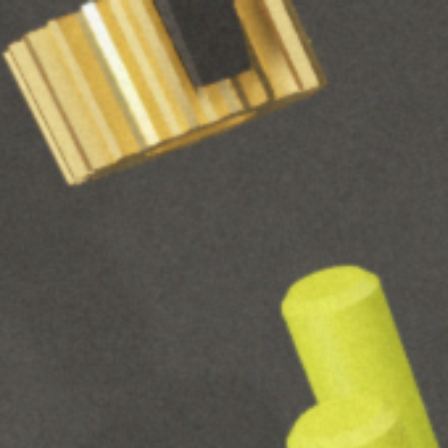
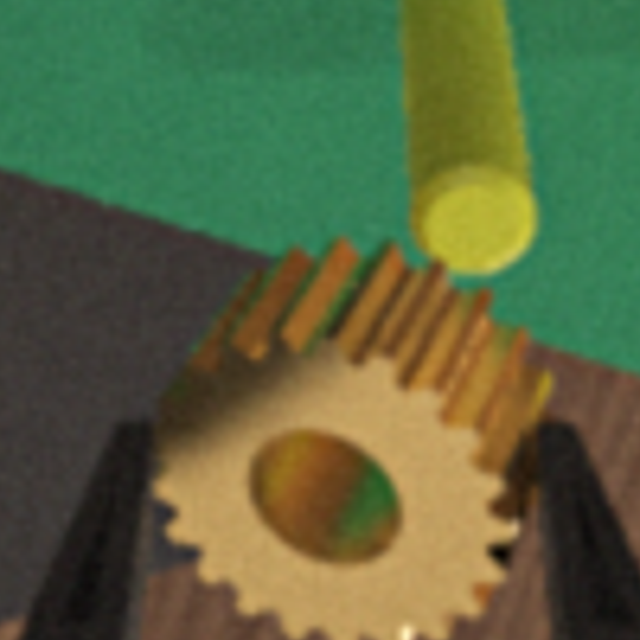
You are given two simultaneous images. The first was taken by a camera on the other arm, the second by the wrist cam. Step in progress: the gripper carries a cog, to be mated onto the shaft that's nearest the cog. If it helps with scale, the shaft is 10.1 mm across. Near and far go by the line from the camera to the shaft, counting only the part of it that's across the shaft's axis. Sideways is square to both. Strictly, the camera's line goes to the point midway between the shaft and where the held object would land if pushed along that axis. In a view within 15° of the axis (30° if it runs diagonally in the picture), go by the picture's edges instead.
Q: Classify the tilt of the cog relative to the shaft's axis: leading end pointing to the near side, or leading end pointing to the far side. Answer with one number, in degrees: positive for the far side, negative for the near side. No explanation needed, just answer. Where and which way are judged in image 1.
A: -18
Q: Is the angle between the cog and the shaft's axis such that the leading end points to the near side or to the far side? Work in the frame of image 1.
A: near side
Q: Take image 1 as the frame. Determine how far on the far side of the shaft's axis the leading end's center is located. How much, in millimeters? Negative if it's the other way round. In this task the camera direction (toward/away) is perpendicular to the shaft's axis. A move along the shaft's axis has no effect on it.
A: 6
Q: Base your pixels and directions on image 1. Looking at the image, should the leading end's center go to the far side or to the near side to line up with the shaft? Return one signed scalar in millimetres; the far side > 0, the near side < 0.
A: -6
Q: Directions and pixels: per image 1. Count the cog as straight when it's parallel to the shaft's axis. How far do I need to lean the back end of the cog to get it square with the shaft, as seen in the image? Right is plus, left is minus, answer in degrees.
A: 4°
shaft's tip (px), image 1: (326, 283)
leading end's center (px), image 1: (201, 133)
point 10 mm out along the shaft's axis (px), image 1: (291, 191)
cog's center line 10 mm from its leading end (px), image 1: (154, 35)
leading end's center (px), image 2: (382, 393)
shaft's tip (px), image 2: (473, 228)
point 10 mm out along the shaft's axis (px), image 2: (480, 297)
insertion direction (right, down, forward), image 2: [0.00, -0.44, 0.90]
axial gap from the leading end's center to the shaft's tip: 16 mm
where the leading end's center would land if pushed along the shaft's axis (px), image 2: (379, 273)
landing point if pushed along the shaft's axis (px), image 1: (260, 282)
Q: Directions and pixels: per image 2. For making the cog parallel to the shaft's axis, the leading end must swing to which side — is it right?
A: no
